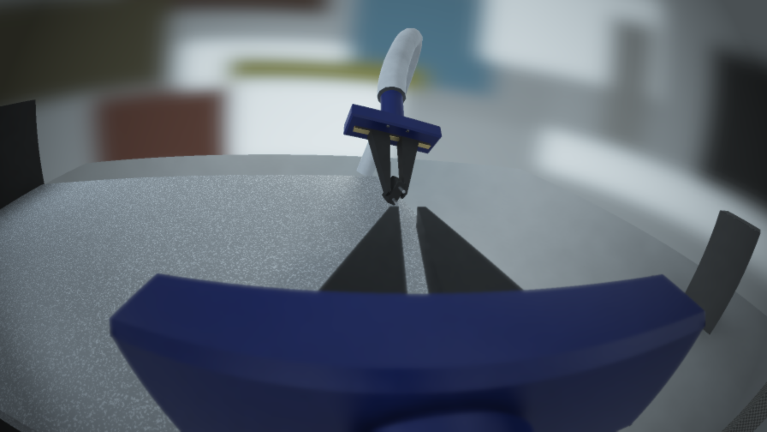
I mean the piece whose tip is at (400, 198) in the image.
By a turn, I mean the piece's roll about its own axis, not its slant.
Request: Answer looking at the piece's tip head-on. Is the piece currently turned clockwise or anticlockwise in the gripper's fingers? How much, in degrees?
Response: clockwise, 14 deg

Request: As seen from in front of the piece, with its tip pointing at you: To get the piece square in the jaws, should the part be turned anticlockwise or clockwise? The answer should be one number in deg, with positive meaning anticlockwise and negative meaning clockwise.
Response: 14

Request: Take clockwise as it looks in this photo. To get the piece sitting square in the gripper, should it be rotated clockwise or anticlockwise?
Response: anticlockwise

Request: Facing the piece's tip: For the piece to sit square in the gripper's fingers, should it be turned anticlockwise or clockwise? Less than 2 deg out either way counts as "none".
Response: anticlockwise
